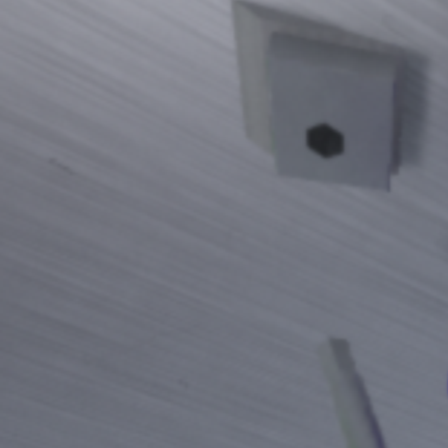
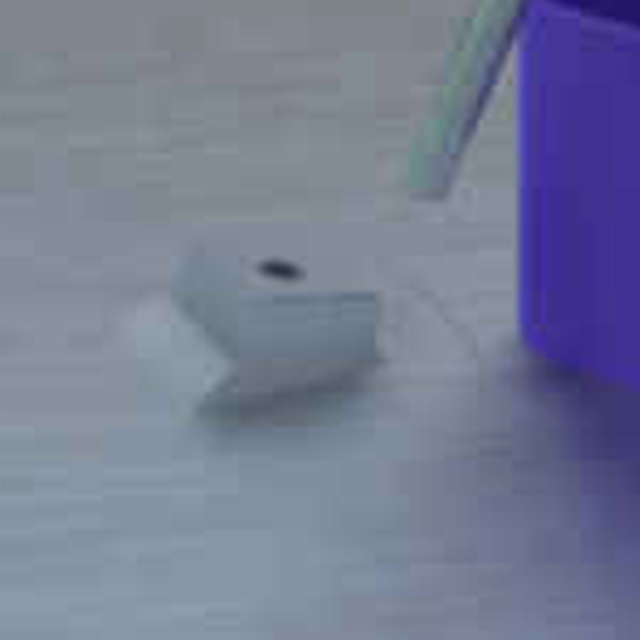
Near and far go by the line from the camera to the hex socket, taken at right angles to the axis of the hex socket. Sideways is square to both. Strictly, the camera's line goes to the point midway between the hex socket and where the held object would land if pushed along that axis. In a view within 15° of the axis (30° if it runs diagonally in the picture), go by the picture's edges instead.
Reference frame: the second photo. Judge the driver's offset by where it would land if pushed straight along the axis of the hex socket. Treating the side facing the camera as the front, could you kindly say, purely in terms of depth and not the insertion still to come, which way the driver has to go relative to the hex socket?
Toward the back

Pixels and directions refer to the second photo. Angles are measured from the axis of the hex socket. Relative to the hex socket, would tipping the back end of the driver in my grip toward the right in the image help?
No

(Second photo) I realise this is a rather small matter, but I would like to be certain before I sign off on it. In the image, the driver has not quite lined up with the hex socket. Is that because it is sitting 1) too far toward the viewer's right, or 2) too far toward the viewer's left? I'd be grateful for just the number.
1

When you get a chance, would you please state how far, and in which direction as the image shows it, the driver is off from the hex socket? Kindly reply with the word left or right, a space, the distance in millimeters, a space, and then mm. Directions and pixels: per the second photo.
right 16.8 mm

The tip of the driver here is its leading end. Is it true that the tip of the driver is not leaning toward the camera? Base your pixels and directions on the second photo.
No

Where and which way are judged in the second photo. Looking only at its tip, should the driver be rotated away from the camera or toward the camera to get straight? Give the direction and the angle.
Away from the camera, 8°

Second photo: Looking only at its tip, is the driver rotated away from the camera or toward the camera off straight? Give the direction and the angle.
Toward the camera, 8°
